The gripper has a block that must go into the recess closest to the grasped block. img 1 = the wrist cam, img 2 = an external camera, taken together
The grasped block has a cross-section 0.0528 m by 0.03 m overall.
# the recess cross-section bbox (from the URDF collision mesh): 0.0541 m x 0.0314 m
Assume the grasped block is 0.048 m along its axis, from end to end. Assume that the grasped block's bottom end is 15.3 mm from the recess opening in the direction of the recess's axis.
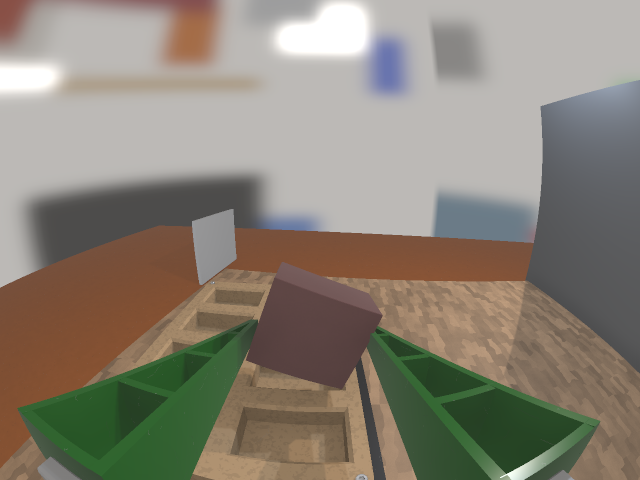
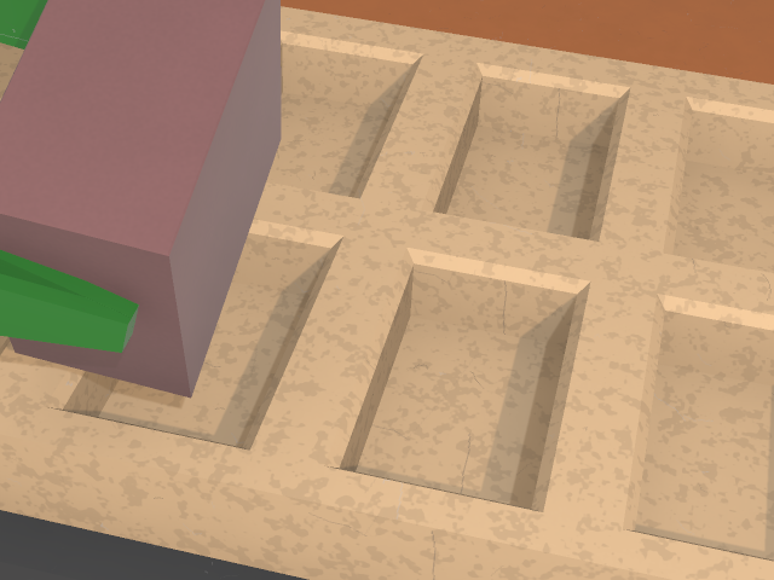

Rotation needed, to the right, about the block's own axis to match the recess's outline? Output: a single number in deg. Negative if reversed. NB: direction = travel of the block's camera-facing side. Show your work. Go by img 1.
Across its lower end, its midline runs from (251, 345) to (338, 372)
Matched to the recess, that would run from (251, 345) to (339, 373)
So it's rolled about 1° to the right
Answer: -1

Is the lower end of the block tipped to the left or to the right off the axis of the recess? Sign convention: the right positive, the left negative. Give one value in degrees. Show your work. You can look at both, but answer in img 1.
Lower end at (296, 360)
30 mm back along its center line: (315, 317)
If it were straight, that would be at (294, 317)
The difference has a component of 21.3 px to the right
At about 1.96 px/mm, that's 21.3 / 1.96 = 10.9 mm
Its top leans asin(10.9 / 30) = 21° that way, so its lower end points to the left
Answer: -21

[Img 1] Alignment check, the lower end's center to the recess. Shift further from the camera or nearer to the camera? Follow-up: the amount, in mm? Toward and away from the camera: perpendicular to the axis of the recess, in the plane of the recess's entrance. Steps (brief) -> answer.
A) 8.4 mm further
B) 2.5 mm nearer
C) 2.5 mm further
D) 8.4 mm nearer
Img 1: lower end at (296, 360), recess at (297, 369)
Img 2: lower end at (154, 241), recess at (205, 314)
Let g be the gap along the axis, d the offset away from img 1's camera, and s the offset to the right in img 1
s ≈ -0.4 mm
In img 1 it looks 5.1 mm out along the axis: 0.72 g + 0.7 d = 5.1
In img 2 it looks -8.0 mm across the axis (right is positive): 0.96 d - 0.27 s = -8.0
Solving: g = 15.3 mm, d = -8.4 mm
Answer: A

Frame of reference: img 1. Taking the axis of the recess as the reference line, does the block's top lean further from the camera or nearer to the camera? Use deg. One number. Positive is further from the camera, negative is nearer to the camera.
5

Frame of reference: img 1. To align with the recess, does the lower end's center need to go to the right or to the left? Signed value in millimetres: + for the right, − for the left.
0.4
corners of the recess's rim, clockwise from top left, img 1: (259, 351), (338, 354), (342, 388), (249, 383)
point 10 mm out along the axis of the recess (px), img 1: (296, 358)
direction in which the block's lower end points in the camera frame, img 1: [-0.37, 0.92, 0.12]
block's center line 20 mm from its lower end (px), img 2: (144, 179)
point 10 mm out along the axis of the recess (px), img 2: (203, 271)
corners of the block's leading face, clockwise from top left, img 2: (121, 100), (281, 139), (191, 398), (15, 353)
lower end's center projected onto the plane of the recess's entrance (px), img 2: (160, 307)
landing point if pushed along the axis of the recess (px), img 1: (296, 378)
